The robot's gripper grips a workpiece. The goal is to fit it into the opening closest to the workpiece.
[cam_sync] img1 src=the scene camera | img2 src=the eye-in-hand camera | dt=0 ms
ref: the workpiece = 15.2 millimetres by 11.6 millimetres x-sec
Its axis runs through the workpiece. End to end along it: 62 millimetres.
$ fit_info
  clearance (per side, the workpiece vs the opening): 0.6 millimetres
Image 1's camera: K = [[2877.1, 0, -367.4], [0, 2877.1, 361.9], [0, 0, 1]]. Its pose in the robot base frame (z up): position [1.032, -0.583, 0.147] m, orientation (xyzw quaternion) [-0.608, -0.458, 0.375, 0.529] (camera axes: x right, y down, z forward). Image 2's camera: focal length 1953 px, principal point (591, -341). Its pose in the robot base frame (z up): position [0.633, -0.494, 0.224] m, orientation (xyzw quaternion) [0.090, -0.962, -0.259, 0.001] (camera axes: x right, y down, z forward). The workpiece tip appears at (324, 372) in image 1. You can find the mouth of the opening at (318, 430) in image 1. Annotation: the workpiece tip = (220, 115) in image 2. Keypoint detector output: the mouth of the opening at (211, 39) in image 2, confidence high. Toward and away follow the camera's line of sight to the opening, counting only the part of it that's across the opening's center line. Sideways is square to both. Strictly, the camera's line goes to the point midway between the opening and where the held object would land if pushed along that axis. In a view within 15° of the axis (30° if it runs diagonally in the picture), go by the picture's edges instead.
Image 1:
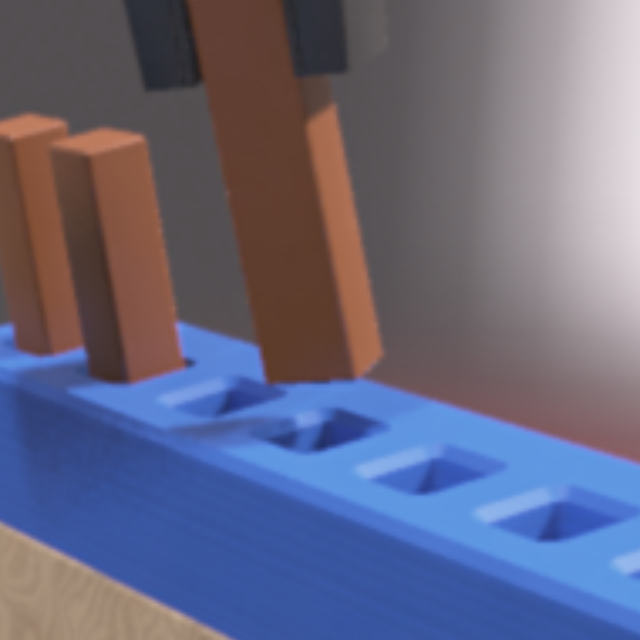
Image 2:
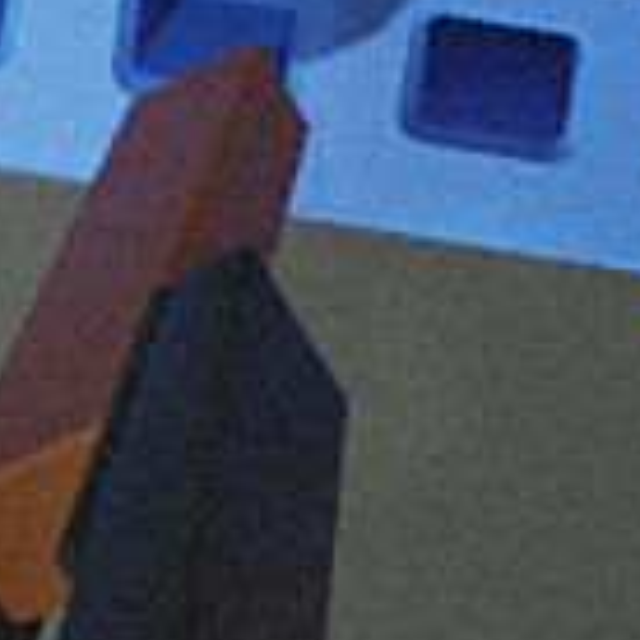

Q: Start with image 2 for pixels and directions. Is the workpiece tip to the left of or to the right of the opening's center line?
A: Right

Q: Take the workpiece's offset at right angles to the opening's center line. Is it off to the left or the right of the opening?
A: right
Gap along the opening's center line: 7.6 mm

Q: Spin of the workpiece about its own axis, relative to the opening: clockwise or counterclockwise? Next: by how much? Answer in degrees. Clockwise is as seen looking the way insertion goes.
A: Counterclockwise, 37°

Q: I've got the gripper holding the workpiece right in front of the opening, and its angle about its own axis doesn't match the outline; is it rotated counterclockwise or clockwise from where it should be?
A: It's rotated 37° counterclockwise from where it should be.
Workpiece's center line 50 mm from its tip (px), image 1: (261, 54)
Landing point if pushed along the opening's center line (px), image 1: (331, 419)
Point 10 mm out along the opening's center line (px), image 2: (192, 86)
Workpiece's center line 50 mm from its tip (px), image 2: (103, 424)
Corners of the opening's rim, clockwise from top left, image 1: (254, 431), (326, 409), (383, 428), (309, 451)

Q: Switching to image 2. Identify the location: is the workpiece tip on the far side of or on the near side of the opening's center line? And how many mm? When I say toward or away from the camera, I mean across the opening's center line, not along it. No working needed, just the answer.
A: Far side, 3.4 mm
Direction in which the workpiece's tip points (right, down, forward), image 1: [0.24, 0.94, 0.24]
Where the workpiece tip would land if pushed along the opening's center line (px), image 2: (234, 78)
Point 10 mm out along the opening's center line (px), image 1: (308, 367)

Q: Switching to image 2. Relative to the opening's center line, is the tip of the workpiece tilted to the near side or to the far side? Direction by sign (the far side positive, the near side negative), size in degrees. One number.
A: 2

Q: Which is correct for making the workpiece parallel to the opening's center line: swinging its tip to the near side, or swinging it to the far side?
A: Near side
